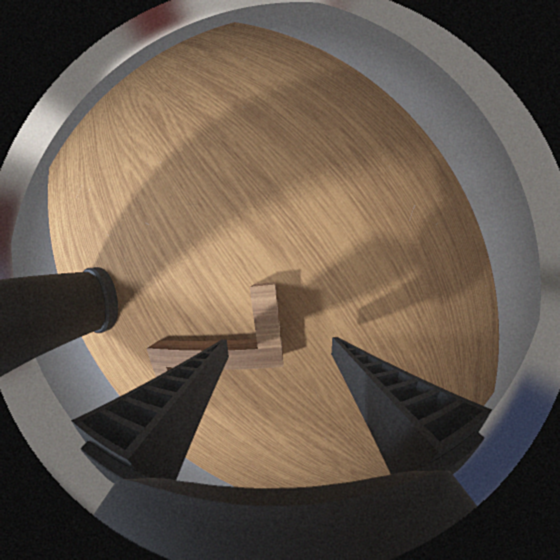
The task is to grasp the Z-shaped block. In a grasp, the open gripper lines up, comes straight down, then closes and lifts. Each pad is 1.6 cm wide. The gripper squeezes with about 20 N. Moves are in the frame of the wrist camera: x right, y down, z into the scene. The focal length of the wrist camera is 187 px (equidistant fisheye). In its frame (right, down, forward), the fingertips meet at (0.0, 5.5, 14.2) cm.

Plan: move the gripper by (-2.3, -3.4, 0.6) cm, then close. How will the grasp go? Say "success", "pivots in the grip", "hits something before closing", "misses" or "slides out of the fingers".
misses

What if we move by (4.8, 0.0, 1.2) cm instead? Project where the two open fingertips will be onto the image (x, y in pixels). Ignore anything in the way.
(286, 345) and (375, 337)

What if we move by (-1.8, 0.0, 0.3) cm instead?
(208, 345) and (309, 346)

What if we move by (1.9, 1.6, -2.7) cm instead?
(245, 383) and (363, 375)

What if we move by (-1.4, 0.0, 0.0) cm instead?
(212, 346) and (315, 346)

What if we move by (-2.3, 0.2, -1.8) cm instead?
(193, 356) and (307, 358)

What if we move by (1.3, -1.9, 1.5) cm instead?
(246, 323) and (342, 319)
